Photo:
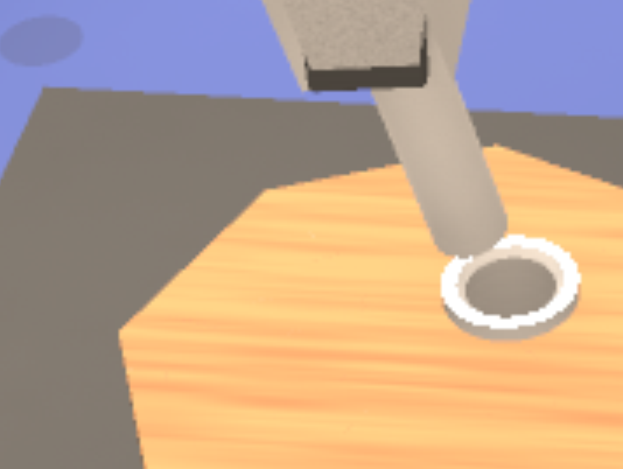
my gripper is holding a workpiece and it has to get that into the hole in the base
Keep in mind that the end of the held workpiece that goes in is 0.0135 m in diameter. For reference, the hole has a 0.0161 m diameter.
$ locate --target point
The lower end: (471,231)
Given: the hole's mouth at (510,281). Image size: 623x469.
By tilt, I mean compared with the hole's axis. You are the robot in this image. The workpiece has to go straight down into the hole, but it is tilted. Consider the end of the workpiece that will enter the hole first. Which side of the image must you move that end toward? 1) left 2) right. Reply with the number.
1
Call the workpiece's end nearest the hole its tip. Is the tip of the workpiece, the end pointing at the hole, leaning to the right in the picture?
Yes
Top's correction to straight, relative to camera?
10° away from the camera.
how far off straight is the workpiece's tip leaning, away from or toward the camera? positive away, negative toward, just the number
+10°
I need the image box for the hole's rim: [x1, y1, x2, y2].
[464, 251, 556, 311]
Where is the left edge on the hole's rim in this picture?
(464,285)
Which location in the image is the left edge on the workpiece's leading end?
(440,238)
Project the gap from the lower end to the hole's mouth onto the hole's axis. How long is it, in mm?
11.8 mm
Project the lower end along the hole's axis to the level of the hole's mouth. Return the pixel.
(476,282)
